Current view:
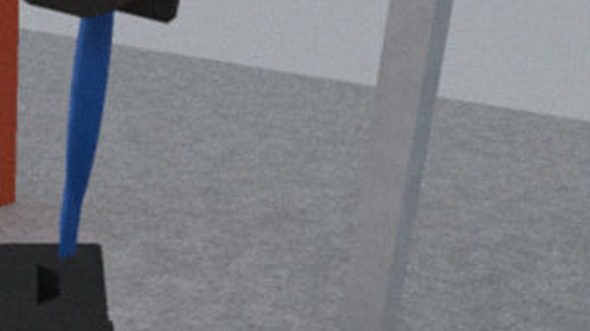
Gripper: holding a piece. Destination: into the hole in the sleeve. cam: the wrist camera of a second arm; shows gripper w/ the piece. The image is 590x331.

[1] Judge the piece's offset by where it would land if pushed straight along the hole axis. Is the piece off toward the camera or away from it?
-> away

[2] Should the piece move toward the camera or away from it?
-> toward

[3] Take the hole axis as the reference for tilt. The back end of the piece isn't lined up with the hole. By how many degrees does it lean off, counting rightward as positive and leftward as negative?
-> +6°

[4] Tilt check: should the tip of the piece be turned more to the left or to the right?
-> right

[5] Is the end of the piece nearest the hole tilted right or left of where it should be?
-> left

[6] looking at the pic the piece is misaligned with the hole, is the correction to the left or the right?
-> to the left

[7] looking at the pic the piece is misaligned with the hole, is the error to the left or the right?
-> to the right
